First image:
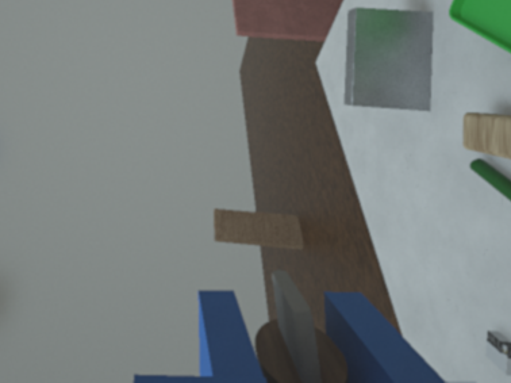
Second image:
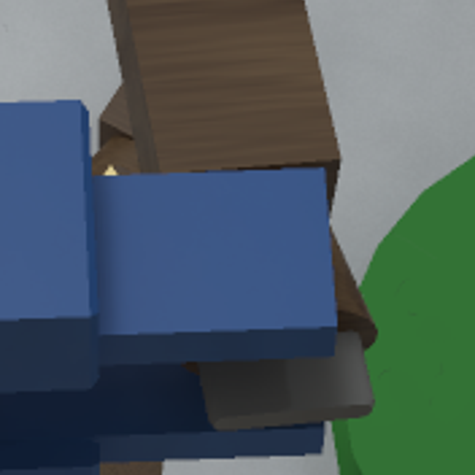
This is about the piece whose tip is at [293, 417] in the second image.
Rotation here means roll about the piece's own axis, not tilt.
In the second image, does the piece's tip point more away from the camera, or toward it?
Toward
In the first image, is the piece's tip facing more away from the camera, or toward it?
Toward
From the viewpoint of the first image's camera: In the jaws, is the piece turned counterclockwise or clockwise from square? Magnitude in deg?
Clockwise, 4°
